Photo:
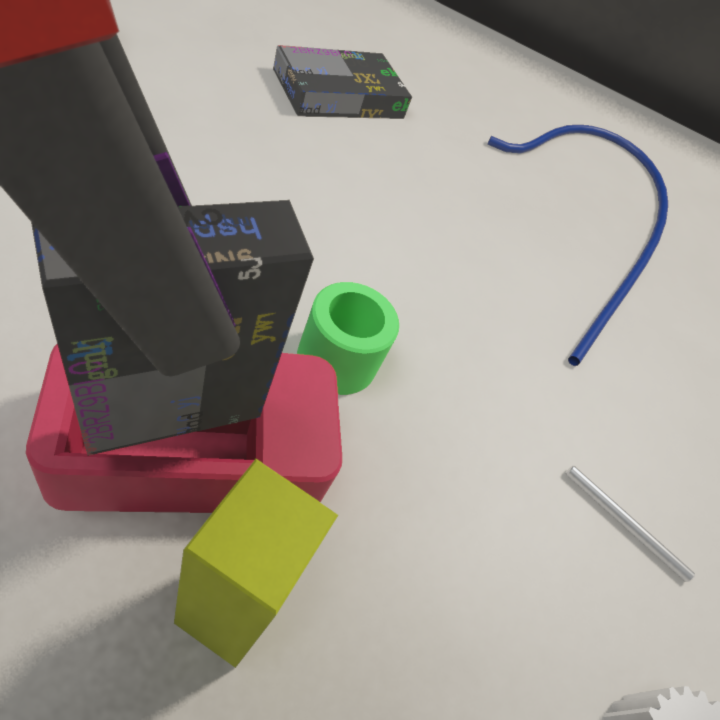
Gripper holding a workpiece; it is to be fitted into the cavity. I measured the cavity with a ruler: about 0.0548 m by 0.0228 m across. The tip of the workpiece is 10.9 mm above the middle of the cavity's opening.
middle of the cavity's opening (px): (168, 419)
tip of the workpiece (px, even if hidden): (172, 412)
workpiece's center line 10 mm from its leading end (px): (173, 396)
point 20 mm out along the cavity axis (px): (169, 385)
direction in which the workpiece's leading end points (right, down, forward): [-0.29, 0.50, 0.81]
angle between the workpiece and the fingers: 19 degrees
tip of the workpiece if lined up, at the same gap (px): (168, 402)
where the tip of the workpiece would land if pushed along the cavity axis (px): (171, 429)

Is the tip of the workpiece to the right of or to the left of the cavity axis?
right

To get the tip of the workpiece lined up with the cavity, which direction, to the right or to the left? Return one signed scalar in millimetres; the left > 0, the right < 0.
1

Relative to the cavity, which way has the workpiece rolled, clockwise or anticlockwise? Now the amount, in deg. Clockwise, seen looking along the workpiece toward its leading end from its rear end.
18 degrees anticlockwise

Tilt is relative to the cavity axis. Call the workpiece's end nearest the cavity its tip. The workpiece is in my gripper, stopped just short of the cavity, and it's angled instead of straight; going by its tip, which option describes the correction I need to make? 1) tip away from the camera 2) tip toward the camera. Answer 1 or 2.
2

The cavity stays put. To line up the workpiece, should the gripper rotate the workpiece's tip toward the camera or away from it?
Rotate the tip 4° toward the camera.
